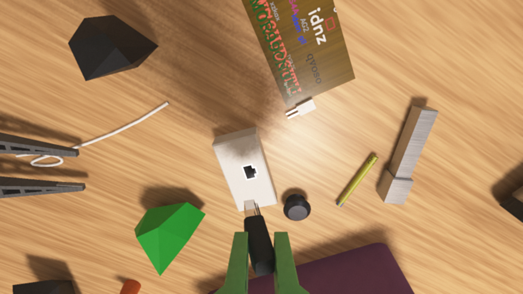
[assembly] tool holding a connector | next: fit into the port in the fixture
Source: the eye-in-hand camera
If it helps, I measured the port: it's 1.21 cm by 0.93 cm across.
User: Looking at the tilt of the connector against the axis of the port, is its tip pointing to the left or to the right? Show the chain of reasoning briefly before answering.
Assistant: Tip at (249, 206)
30 mm back along its center line: (259, 243)
If it were straight, that would be at (245, 242)
The difference has a component of 13.3 px to the right
At about 1.84 px/mm, that's 13.3 / 1.84 = 7.2 mm
Its rear end leans asin(7.2 / 30) = 14° that way, so its tip points to the left
Answer: left
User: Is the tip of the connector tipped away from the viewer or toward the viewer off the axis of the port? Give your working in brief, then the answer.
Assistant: Tip at (249, 206)
30 mm back along its center line: (259, 243)
If it were straight, that would be at (245, 242)
The difference has a component of 1.3 px away from the viewer
At about 1.34 px/mm, that's 1.3 / 1.34 = 1.0 mm
Its rear end leans asin(1.0 / 30) = 2° that way, so its tip points toward the viewer
Answer: toward
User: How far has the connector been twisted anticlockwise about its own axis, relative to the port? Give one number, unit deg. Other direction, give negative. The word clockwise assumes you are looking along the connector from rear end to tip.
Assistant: -16
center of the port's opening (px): (249, 172)
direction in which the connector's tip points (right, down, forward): [-0.21, -0.48, 0.85]
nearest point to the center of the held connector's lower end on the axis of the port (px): (245, 206)
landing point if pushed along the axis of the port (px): (252, 172)
